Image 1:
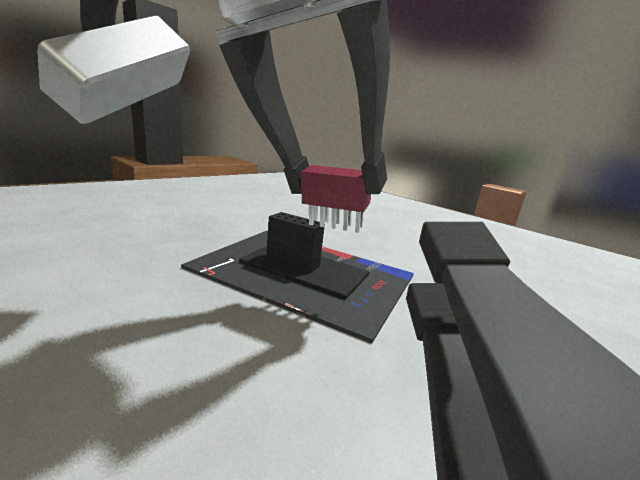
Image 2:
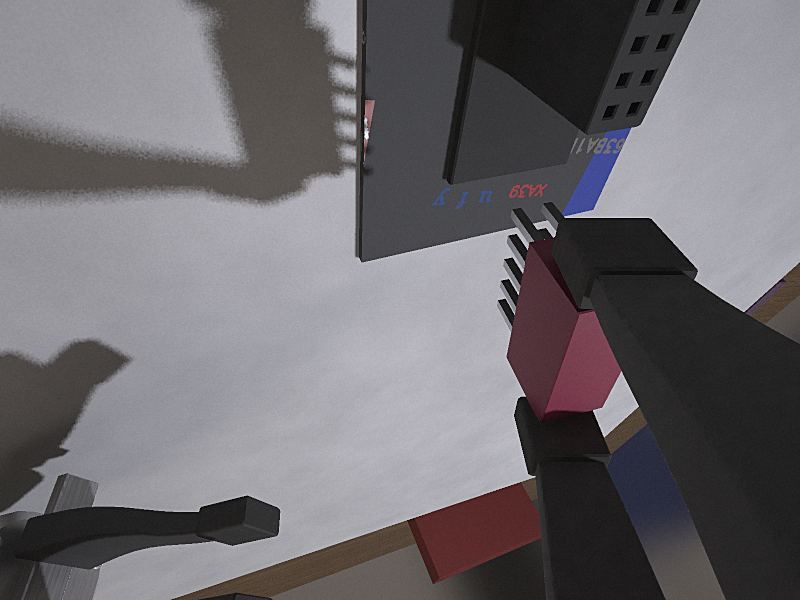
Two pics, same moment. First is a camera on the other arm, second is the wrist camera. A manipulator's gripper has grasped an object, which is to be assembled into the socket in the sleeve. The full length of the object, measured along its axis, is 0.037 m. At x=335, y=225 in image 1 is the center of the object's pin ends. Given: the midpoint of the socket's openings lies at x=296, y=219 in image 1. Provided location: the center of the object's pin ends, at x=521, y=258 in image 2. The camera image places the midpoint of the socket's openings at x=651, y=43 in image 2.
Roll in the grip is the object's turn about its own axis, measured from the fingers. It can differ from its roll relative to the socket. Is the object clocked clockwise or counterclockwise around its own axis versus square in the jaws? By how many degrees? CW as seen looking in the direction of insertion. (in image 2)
Counterclockwise, 5°
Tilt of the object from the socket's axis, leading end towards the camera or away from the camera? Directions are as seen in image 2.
Away
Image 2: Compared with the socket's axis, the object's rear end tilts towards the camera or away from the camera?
Towards
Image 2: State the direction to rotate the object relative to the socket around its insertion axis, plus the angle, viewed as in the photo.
clockwise, 7°
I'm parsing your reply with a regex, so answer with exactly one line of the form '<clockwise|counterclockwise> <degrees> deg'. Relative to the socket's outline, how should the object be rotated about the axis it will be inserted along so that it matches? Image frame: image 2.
clockwise 7 deg
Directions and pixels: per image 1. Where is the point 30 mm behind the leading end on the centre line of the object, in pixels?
x=336, y=182
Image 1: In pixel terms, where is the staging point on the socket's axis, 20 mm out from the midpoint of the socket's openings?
x=298, y=195
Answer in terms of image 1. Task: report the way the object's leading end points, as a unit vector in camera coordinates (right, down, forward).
[0.00, 0.89, 0.46]
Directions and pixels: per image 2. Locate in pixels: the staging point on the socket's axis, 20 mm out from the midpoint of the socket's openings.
x=721, y=79
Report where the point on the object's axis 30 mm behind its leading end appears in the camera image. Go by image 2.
x=576, y=343
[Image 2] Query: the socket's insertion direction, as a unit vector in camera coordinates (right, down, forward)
[-0.39, -0.70, 0.60]
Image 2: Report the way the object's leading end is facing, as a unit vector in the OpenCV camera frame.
[-0.24, -0.70, 0.67]
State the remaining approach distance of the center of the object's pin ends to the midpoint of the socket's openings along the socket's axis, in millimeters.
13.5 mm
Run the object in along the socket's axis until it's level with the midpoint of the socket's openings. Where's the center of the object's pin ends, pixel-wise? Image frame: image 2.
x=496, y=228
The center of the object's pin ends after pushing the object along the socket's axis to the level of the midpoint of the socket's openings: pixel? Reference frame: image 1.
x=333, y=244
